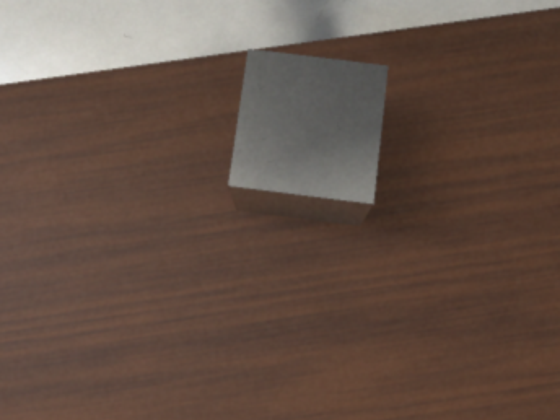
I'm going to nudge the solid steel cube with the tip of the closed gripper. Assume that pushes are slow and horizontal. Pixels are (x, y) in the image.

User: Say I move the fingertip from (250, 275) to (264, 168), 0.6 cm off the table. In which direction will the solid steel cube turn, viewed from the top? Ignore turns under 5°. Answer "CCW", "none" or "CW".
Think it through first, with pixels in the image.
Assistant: In the image, it goes mostly up.
The center of mass is at (307, 142). Projected to the push's height, it's at (306, 153).
The push's line passes left of the center of mass.
Pushing up, left of the center of mass, turns it clockwise.
Answer: CW
